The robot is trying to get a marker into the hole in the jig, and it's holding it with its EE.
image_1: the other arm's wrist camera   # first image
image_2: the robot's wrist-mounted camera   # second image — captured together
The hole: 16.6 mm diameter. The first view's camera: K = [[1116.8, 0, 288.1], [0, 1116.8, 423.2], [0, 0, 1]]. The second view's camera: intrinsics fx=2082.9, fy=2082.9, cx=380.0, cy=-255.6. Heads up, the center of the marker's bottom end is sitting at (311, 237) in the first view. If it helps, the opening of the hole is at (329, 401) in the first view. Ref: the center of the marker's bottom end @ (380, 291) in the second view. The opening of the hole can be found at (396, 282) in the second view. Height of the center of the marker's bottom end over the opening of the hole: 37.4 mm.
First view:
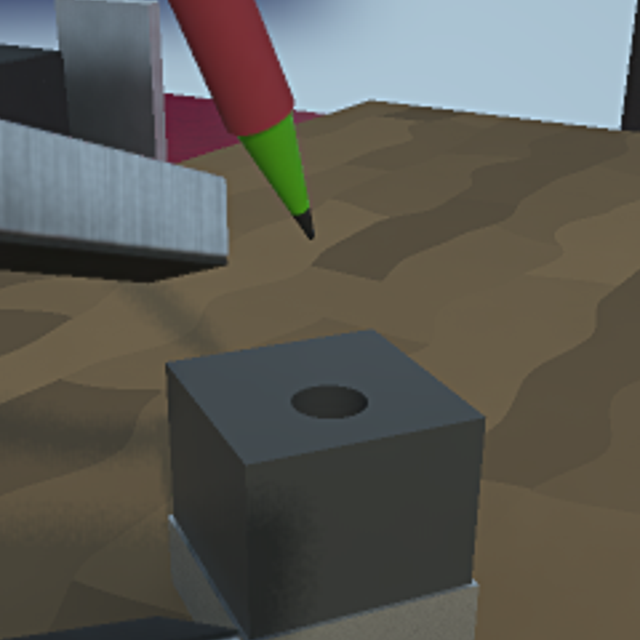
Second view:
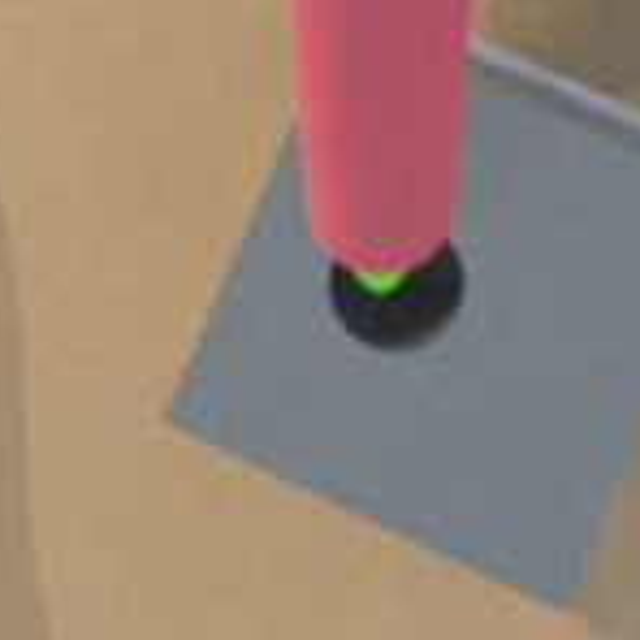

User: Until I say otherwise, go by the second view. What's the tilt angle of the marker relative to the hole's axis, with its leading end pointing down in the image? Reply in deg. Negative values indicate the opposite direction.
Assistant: 26
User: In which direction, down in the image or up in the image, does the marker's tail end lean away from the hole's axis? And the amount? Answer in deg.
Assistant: Up, 26 deg
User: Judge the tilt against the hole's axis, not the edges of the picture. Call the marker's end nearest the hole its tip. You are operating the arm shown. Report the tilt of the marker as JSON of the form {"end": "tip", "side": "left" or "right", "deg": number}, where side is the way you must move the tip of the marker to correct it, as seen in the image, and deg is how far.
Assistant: {"end": "tip", "side": "right", "deg": 4}
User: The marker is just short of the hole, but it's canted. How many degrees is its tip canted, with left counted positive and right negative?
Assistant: +4°
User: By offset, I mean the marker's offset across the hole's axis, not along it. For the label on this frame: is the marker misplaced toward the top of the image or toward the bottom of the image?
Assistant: Top
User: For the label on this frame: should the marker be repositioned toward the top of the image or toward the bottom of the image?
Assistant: Bottom
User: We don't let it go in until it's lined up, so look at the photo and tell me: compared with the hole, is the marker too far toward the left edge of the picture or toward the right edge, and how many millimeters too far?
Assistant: Toward the right edge, 0.8 mm
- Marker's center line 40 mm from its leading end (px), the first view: (235, 55)
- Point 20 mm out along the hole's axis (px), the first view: (331, 314)
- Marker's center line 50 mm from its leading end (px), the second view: (380, 117)
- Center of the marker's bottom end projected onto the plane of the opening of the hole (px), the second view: (402, 239)
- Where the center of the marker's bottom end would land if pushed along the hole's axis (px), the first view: (310, 408)
